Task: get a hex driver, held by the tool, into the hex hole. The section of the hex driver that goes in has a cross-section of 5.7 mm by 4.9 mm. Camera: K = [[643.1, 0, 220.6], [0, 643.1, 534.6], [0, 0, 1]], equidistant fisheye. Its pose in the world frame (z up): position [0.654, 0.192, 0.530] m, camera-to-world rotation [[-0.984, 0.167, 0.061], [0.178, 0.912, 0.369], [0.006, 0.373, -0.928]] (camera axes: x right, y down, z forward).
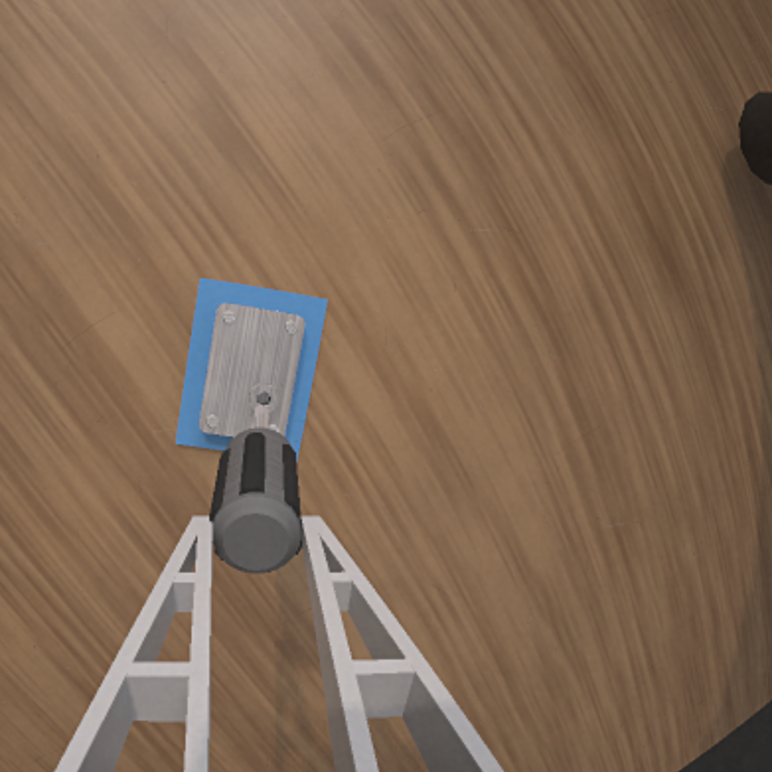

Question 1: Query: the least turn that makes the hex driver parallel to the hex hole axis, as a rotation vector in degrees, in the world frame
[8, -6, 0]
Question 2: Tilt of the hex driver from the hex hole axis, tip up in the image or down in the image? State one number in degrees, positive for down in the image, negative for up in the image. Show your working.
Tip at [261, 411]
50 mm back along its center line: [259, 467]
If it were straight, that would be at [272, 444]
The difference has a component of 24.0 px down in the image
At about 3.26 px/mm, that's 24.0 / 3.26 = 7.4 mm
Its back end leans asin(7.4 / 50) = 9° that way, so its tip points up in the image
Final answer: -9
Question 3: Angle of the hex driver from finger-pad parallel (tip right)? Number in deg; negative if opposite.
4
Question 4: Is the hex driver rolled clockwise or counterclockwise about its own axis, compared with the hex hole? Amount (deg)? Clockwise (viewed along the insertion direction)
Hard to tell from this view: somewhere between 21° clockwise and 14° counterclockwise. I'd look again from closer, or from another side.
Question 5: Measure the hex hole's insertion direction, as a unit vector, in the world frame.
[0.00, 0.00, -1.00]
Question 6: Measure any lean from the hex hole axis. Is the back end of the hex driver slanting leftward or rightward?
It slants leftward.
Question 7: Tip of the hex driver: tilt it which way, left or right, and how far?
4° to the left
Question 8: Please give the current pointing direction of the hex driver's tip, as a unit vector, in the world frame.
[-0.10, -0.13, -0.99]
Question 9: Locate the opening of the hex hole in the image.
[264, 399]
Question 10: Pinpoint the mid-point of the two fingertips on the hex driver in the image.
[256, 523]
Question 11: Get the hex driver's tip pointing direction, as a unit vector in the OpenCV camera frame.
[0.07, -0.51, 0.86]
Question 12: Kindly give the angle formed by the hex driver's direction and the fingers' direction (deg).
5
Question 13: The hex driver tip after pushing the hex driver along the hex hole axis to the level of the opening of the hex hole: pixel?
[256, 397]
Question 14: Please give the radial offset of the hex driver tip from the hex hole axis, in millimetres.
3.2
